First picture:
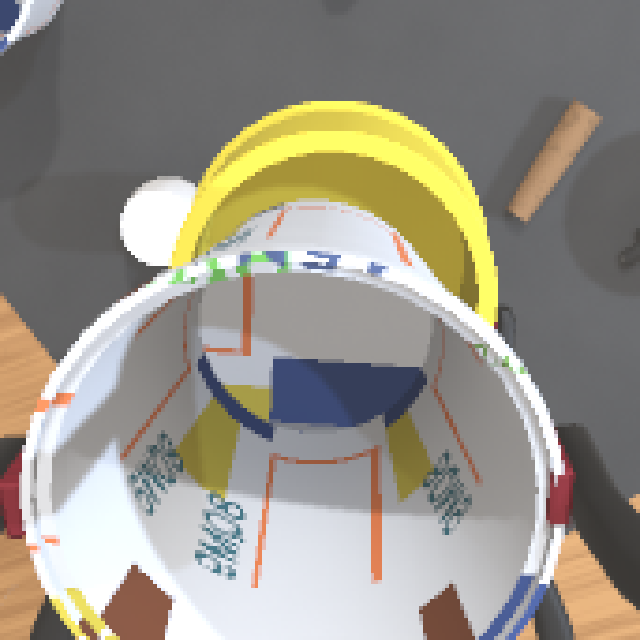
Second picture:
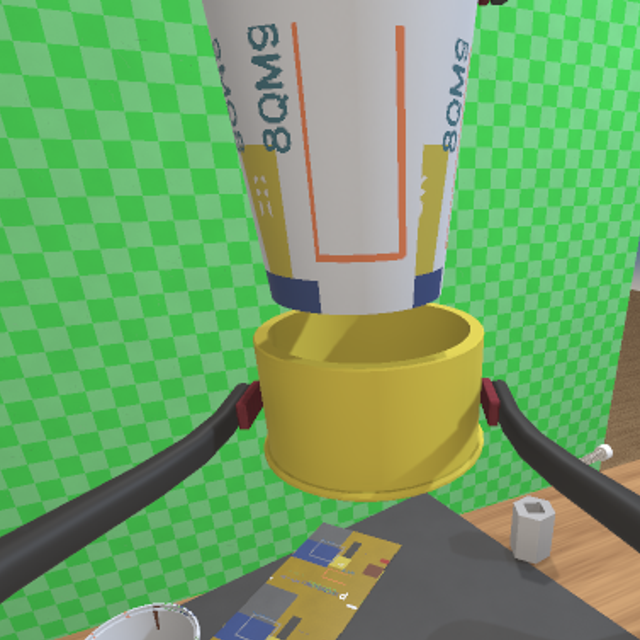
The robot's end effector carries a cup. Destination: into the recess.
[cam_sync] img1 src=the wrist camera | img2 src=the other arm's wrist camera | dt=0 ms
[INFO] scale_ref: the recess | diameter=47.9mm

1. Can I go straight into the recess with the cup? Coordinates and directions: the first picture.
Yes. It's lined up and straight, so slide it straight in.
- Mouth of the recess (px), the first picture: x=333, y=302
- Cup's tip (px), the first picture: x=316, y=323
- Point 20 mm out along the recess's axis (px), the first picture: x=330, y=339
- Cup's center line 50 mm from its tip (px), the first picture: x=302, y=448
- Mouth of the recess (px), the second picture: x=370, y=326
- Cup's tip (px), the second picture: x=357, y=291
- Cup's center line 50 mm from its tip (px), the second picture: x=343, y=19
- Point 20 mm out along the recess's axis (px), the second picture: x=366, y=239
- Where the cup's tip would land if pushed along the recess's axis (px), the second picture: x=359, y=328
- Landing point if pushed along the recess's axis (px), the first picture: x=318, y=308
